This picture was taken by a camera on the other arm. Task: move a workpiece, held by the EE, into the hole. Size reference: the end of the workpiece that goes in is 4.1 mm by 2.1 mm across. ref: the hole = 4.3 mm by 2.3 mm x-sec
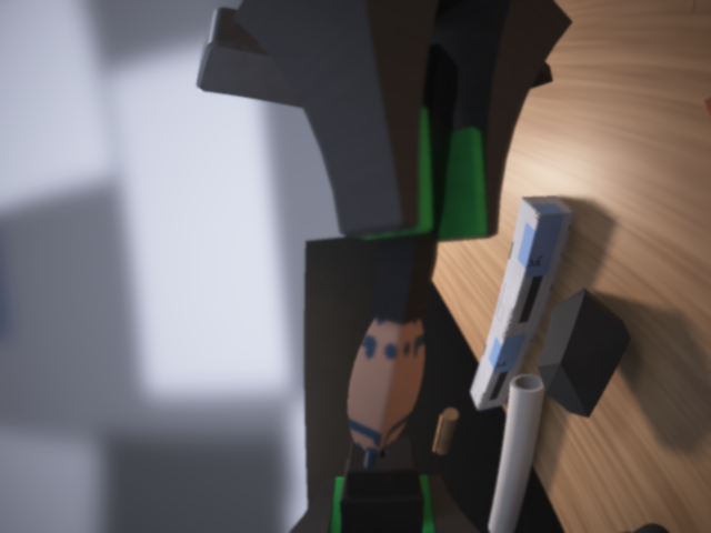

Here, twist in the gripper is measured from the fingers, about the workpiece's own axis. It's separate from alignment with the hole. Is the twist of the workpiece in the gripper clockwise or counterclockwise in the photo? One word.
counterclockwise
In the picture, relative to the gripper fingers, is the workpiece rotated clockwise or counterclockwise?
It's rotated counterclockwise.
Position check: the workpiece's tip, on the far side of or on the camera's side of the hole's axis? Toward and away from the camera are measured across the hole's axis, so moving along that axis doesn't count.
Camera's side
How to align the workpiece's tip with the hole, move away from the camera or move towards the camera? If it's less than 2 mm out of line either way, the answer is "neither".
Away
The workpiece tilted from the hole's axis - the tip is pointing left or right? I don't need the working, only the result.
Left
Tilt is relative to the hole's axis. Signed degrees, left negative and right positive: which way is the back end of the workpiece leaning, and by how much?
+10°
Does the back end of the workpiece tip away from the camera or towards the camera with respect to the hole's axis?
Towards
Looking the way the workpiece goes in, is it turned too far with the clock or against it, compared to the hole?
With it
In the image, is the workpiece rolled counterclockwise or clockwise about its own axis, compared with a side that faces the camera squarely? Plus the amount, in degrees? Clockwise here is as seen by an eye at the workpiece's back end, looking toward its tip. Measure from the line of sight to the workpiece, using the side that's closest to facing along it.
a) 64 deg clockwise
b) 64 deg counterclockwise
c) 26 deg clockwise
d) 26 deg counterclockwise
c
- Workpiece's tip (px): x=371, y=462
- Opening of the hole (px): x=381, y=452
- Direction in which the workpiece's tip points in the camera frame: [-0.14, 0.98, 0.13]
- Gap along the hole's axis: 3.0 mm
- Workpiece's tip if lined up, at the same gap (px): x=381, y=440
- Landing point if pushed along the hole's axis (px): x=372, y=476
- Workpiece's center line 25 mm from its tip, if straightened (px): x=367, y=333
